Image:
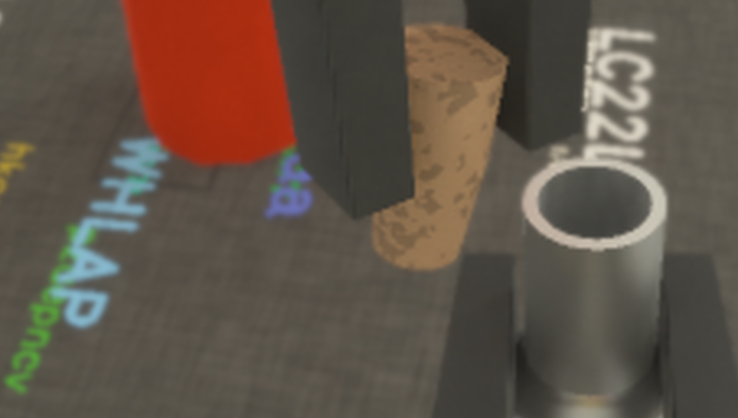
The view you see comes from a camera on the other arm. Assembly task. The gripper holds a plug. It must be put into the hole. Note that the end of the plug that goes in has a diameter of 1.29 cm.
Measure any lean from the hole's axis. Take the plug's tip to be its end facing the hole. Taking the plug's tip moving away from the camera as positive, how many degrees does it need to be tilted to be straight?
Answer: 7°
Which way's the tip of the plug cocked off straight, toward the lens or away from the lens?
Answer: Toward
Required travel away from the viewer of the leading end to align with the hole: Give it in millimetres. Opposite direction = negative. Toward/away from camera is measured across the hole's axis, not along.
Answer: 8.1
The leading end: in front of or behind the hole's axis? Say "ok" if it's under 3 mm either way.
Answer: in front
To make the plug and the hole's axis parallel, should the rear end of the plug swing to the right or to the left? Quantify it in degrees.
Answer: left, 10°
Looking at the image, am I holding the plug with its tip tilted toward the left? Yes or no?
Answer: Yes
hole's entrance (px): (594, 201)
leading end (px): (416, 244)
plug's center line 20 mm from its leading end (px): (437, 88)
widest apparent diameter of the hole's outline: 115 px
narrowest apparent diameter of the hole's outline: 73 px
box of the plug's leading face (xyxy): [373, 219, 459, 269]
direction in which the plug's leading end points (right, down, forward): [-0.18, 0.79, 0.58]
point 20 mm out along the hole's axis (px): (599, 60)
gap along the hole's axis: 1.1 mm
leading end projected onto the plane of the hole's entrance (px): (417, 251)
